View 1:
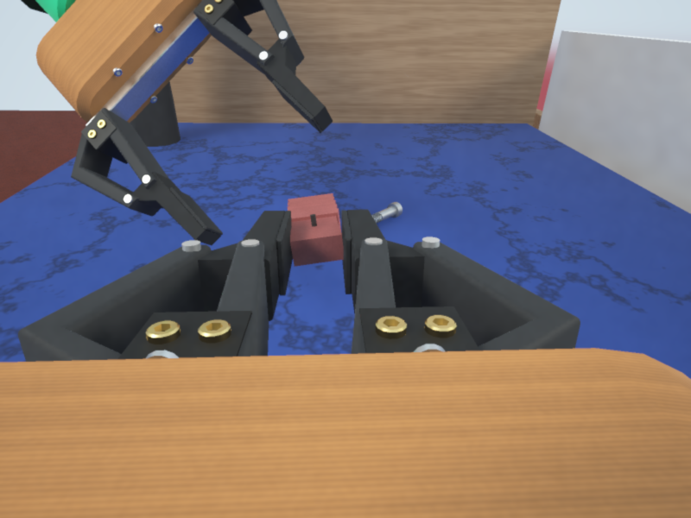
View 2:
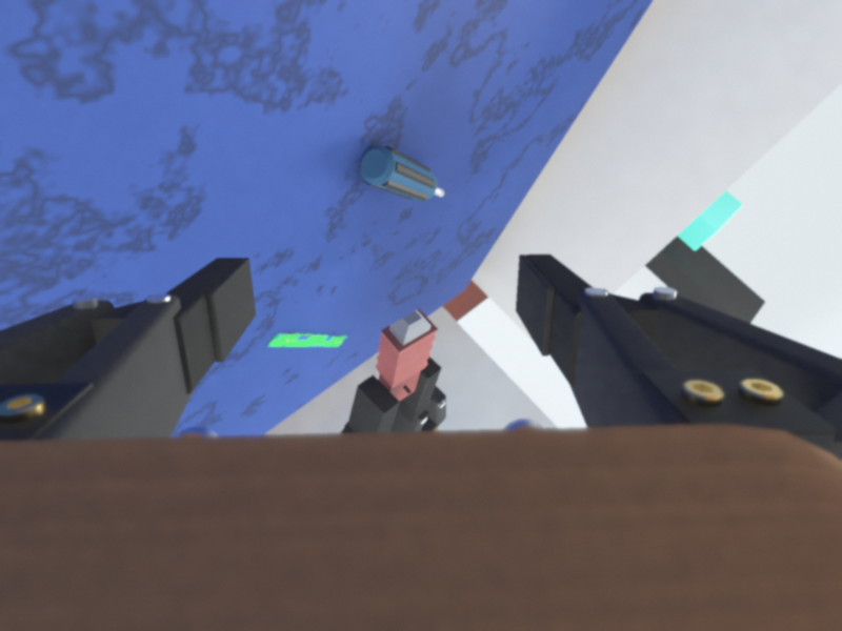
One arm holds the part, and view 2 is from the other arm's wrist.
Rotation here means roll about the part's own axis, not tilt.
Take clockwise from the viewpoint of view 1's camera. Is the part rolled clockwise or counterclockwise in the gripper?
Counterclockwise
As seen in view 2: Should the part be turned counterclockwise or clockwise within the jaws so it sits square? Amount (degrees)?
6.3° counterclockwise
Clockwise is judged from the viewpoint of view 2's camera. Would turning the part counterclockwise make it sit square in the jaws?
Yes
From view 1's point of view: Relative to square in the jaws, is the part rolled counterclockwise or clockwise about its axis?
Counterclockwise
